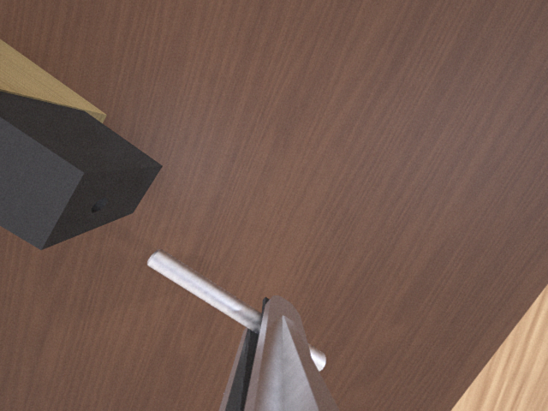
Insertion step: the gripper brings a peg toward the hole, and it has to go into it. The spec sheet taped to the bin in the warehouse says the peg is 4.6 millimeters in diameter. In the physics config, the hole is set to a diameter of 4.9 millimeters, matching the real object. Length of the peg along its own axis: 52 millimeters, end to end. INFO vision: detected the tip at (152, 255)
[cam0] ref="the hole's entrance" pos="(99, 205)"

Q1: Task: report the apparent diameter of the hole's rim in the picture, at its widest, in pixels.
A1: 21
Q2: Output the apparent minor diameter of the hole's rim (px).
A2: 8
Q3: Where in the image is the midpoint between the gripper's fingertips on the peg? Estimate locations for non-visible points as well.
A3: (272, 314)
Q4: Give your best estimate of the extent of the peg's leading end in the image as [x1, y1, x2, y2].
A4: [147, 249, 157, 261]
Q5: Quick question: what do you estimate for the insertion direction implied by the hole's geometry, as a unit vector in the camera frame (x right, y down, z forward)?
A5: [-0.80, -0.59, -0.13]
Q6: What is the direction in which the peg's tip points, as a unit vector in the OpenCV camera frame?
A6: [-0.80, -0.58, -0.13]
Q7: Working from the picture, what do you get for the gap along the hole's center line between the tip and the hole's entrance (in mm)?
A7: 20.3
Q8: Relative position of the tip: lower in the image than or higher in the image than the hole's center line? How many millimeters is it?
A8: 3.1 mm lower
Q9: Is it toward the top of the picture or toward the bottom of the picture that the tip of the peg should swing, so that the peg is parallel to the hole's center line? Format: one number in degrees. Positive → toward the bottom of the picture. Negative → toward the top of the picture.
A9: -0.3
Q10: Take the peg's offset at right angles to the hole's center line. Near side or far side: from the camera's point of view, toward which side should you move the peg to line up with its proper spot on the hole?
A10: Far side
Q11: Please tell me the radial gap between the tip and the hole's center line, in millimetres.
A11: 8.9
